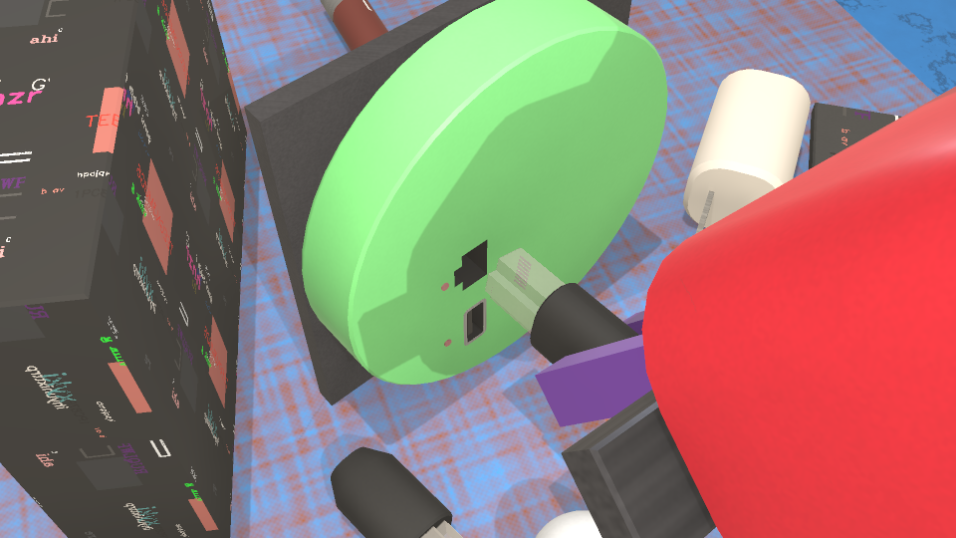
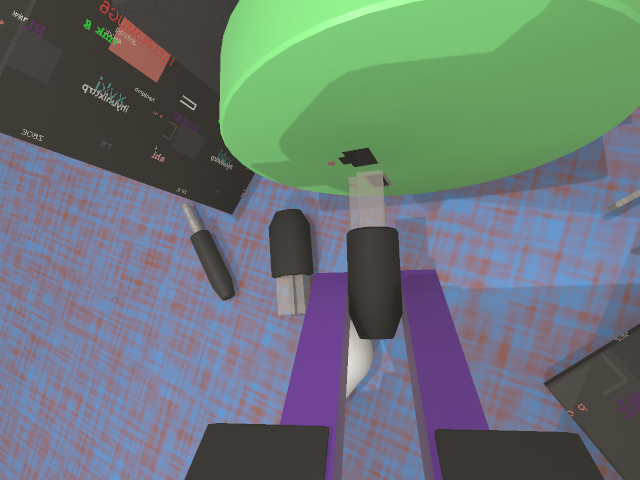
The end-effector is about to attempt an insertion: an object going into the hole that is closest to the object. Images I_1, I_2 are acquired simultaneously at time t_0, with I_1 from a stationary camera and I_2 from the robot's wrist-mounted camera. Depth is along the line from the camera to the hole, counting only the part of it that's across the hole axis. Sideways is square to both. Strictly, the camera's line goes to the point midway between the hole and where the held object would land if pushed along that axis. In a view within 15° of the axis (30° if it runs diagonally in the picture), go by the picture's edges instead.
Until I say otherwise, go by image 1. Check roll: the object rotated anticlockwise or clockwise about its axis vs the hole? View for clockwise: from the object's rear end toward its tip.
clockwise
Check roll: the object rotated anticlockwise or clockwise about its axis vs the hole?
clockwise
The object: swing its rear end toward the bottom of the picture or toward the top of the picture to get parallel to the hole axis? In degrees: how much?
down, 1°
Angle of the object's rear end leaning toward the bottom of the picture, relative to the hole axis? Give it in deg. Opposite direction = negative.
-1
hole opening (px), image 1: [474, 265]
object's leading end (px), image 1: [504, 272]
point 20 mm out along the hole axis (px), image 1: [537, 321]
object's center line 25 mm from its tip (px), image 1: [587, 343]
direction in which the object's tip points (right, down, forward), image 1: [-0.66, -0.57, 0.49]
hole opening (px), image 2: [360, 158]
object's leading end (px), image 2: [369, 178]
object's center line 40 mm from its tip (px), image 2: [376, 331]
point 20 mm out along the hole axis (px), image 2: [363, 228]
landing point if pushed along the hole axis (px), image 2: [368, 154]
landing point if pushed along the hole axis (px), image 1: [483, 253]
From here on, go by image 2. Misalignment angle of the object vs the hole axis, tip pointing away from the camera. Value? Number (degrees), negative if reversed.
+1
